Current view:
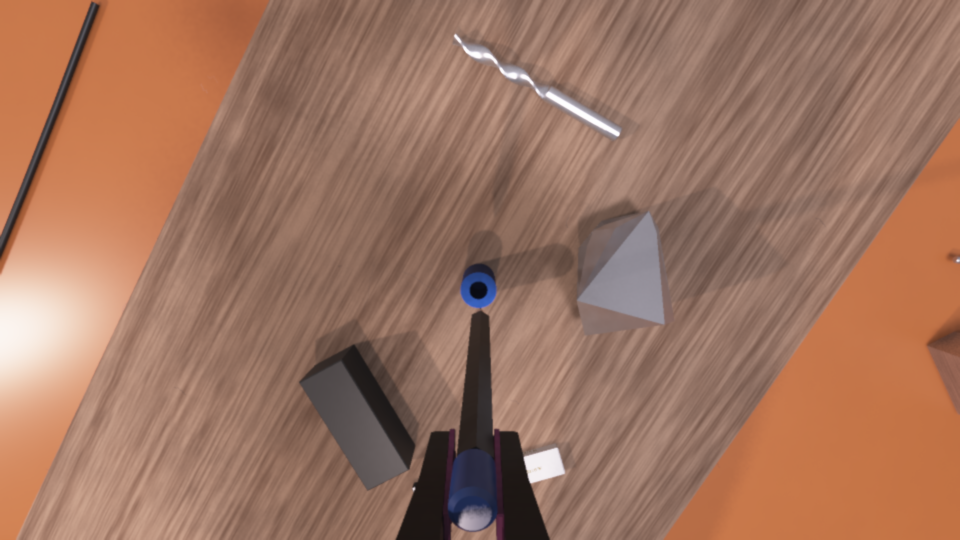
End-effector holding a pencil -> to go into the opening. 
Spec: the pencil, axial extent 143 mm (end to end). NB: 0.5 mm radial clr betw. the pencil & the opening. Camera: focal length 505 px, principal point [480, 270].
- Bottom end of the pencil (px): [480, 308]
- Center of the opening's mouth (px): [478, 290]
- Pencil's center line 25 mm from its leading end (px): [479, 323]
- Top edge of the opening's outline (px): [478, 281]
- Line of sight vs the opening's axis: 12°
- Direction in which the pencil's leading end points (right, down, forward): [0.01, -0.16, 0.99]

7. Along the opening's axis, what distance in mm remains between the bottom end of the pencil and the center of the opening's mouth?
Can't tell exactly from nearly end-on: about 16 to 42 mm. A look from the side would help.
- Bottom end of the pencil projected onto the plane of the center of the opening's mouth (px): [480, 294]

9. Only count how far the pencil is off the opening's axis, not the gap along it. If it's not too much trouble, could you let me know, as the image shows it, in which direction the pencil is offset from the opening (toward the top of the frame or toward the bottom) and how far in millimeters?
Toward the bottom of the frame, 2 mm

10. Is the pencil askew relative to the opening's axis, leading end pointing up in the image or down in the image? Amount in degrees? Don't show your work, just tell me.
0°

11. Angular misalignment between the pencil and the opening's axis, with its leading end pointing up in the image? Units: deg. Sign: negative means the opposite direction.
0
